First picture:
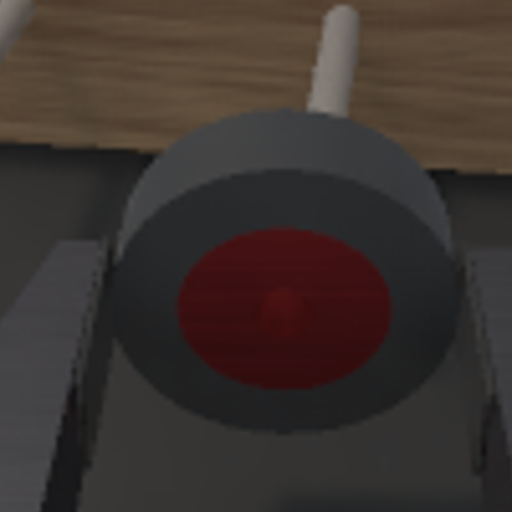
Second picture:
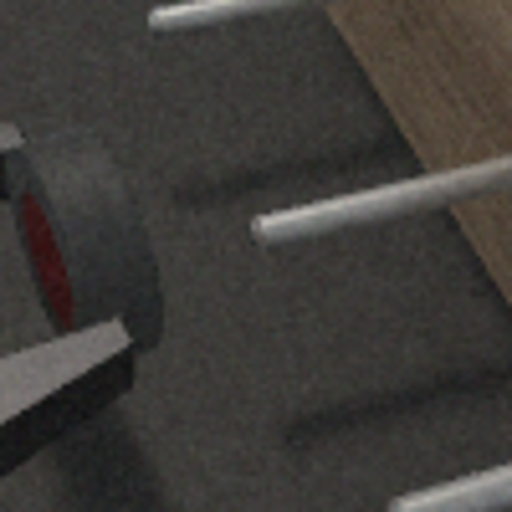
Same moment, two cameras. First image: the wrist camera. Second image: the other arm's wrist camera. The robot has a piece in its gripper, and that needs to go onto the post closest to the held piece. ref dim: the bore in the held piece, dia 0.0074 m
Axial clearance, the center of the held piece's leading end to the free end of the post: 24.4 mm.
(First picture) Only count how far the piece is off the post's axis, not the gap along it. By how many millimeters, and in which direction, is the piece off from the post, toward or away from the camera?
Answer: 6.6 mm toward the camera

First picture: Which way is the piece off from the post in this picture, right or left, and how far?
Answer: Left, 2.5 mm

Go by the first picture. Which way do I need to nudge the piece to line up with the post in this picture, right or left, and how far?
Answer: Right, 2.5 mm

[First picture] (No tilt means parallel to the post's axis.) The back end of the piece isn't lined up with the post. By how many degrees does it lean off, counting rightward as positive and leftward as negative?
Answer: +6°

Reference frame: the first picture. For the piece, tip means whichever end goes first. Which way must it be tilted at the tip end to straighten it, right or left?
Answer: right

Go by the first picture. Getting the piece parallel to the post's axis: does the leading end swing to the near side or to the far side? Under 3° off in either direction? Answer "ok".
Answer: ok

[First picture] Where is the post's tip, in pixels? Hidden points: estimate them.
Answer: x=315, y=183

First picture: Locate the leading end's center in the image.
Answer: x=285, y=245

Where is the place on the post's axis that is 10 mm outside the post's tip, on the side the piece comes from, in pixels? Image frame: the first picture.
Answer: x=308, y=223

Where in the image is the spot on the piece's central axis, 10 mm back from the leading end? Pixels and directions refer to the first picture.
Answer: x=284, y=296

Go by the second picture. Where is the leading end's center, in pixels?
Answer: x=118, y=236

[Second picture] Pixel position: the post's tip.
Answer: x=251, y=236

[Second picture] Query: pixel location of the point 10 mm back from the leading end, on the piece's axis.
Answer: x=64, y=254

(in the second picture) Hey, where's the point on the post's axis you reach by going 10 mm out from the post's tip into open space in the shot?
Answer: x=199, y=249

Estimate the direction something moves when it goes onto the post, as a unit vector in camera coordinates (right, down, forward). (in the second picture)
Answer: [0.94, -0.21, 0.26]

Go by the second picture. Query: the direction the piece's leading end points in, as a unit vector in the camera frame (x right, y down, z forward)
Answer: [0.90, -0.29, 0.32]

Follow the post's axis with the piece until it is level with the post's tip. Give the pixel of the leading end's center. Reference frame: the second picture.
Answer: x=250, y=204

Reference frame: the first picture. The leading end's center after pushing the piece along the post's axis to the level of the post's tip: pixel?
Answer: x=305, y=142
